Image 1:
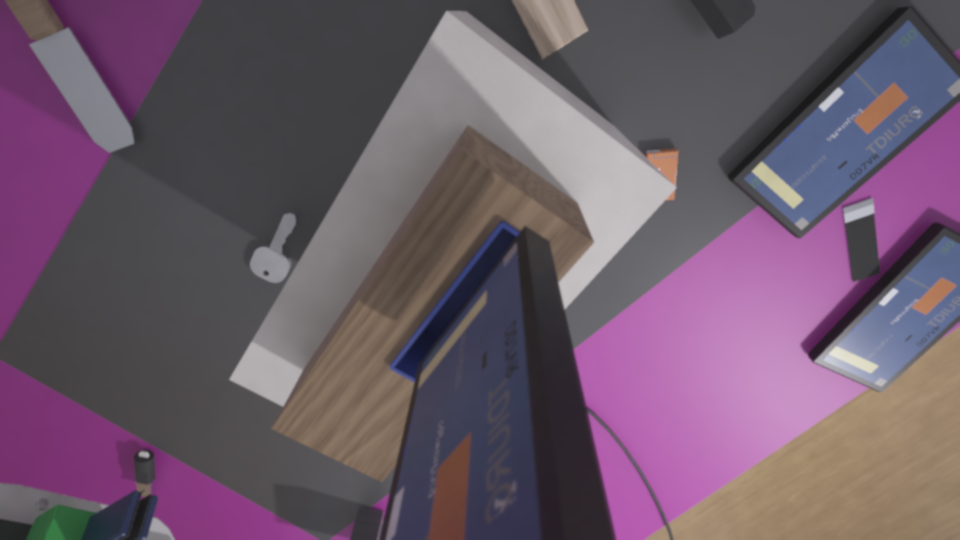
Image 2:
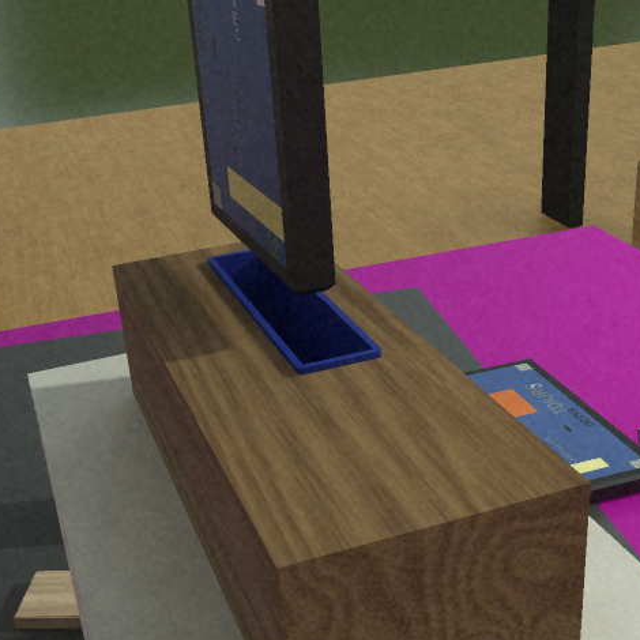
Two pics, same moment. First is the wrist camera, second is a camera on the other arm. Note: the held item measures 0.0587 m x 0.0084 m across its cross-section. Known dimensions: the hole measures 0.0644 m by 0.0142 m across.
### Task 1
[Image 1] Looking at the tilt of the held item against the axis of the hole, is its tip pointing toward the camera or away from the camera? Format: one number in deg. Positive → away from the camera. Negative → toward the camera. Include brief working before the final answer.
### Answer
If it were straight, the held item would be seen about 31° from end-on
It's seen about 31° from end-on
Its tail end leans 31 - 31 = 0°
=> 0

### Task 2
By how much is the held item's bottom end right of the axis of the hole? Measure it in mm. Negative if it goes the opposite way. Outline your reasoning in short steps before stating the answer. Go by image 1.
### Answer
Tip at (479, 304), hole at (462, 313)
Gap along the axis ≈ 7.6 mm
Pushed straight in, it lands at (480, 292)
Its miss has a component of 15.7 px right
Scale that way ≈ 3.11 px/mm
Offset = 15.7 / 3.11 = 5.0 mm
=> 5.0

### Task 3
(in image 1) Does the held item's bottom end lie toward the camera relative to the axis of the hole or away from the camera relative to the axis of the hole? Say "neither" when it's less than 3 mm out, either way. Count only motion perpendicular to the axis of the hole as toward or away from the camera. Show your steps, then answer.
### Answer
Image 1: tip at (479, 304), hole at (462, 313)
Image 2: tip at (267, 251), hole at (284, 298)
Let g be the gap along the axis, d the offset away from image 1's camera, and s the offset to the right in image 1
s ≈ 5.0 mm
In image 1 it looks -3.3 mm out along the axis: 0.53 g + 0.84 d - 0.02 s = -3.3
In image 2 it looks 10.6 mm out along the axis: 0.92 g - 0.26 d + 0.28 s = 10.6
Solving: g = 7.6 mm, d = -8.6 mm
=> Toward
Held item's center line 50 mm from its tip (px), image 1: (471, 424)
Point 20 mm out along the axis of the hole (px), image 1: (458, 350)
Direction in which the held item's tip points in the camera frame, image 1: [0.03, -0.46, 0.89]
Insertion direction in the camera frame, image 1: [0.03, -0.46, 0.89]
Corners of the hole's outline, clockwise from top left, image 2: (213, 258), (269, 247), (373, 349), (303, 364)
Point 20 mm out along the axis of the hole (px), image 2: (276, 208)
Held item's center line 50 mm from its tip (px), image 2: (245, 12)
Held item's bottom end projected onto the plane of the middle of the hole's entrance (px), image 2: (270, 283)

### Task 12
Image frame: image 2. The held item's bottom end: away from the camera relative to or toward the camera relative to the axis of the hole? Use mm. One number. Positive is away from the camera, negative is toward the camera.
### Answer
9.6
